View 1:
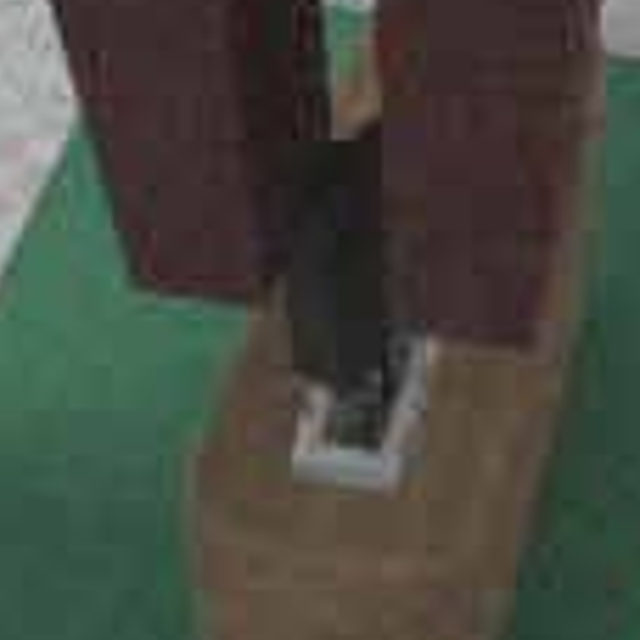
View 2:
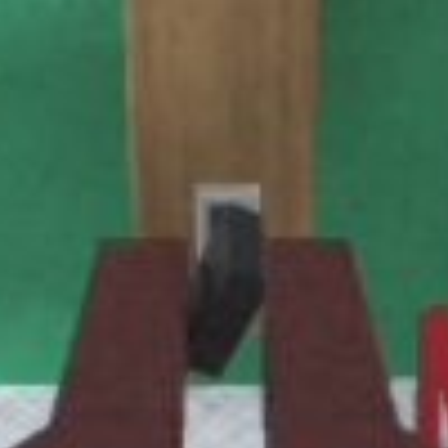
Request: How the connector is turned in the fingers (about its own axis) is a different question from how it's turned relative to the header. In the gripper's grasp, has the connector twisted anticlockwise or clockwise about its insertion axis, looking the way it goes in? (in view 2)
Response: Clockwise
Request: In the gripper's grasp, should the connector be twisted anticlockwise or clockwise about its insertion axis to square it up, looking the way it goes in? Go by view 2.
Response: Anticlockwise
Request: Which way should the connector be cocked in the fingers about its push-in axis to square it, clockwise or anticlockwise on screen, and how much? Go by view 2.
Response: anticlockwise, 23°
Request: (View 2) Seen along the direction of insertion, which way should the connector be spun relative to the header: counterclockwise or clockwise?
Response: It should be spun counterclockwise.
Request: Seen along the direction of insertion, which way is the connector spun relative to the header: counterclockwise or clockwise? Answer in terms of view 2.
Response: It's spun clockwise.
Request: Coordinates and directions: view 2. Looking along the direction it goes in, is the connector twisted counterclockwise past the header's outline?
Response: No.
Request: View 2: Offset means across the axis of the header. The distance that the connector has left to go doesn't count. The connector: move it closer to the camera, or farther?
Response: Farther
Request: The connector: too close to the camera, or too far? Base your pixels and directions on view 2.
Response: Too close
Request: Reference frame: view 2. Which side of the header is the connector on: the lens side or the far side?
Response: the lens side
